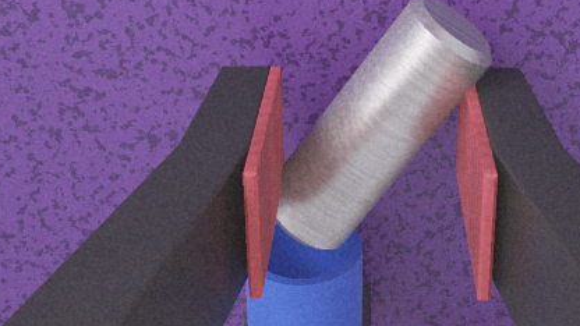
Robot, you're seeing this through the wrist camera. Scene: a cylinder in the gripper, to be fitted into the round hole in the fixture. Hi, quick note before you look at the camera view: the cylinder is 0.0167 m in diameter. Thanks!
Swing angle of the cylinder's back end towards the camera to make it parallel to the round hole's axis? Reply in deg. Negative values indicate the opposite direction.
-4.3
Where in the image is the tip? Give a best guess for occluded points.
(301, 217)
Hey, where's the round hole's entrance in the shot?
(303, 246)
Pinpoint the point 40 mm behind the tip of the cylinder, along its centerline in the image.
(437, 48)
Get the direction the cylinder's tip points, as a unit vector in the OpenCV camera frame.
[-0.58, 0.77, 0.27]
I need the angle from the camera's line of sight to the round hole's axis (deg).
54.1 degrees
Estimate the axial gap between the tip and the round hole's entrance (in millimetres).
7.0 mm
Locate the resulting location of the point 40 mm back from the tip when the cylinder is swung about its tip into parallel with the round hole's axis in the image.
(296, 5)
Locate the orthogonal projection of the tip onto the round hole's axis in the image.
(302, 213)
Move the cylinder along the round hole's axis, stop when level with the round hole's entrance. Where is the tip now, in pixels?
(302, 251)
